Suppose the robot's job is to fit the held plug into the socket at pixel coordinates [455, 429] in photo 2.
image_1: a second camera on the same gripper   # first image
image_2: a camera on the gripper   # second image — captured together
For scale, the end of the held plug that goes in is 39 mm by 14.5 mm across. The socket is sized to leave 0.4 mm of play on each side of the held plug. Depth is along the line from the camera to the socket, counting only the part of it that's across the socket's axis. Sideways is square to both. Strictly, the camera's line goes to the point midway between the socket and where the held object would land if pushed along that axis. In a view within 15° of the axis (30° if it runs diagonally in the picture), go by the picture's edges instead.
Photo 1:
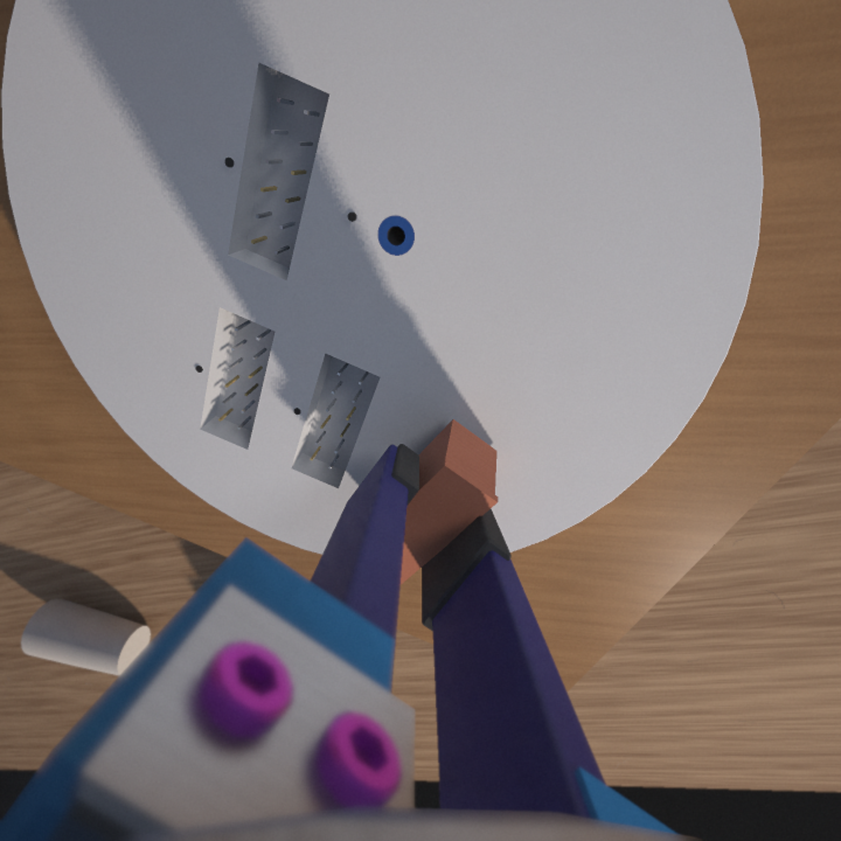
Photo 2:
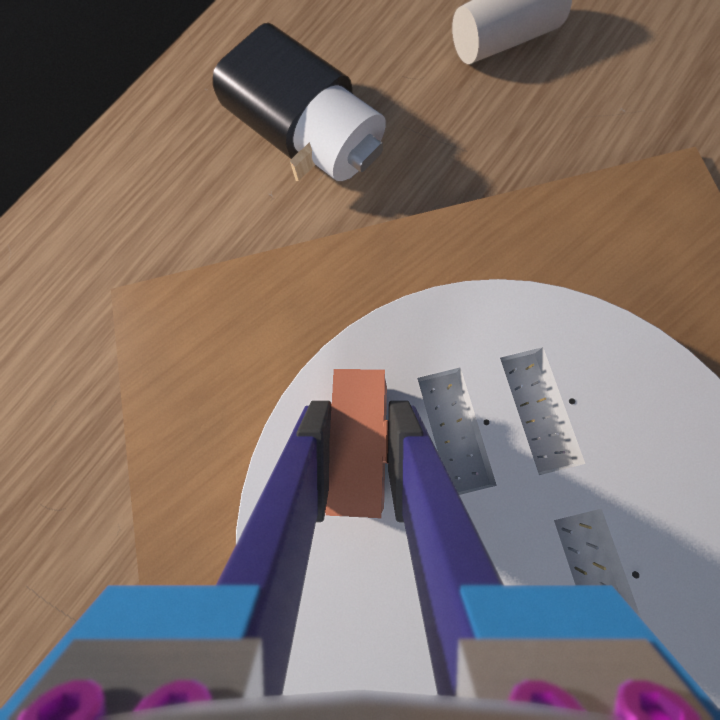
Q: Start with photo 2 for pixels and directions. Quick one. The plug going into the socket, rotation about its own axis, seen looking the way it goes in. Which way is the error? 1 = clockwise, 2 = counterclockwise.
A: 1

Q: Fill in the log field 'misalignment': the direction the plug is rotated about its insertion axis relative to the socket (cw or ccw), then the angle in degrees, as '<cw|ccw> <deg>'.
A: cw 16

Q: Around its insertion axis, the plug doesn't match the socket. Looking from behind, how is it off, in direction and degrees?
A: Clockwise by 16°

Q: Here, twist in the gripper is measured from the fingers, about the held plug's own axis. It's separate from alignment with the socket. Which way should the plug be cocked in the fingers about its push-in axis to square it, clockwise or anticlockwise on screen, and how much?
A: anticlockwise, 2°

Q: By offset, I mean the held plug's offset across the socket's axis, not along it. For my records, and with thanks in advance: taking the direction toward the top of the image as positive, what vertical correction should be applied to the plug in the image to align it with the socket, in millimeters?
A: +4.6 mm

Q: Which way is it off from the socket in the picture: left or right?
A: Left

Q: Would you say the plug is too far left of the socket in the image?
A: Yes

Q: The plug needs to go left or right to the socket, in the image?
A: Right

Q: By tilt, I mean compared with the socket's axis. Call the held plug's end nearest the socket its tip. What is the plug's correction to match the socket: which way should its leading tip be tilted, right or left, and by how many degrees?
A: Left, 3 degrees
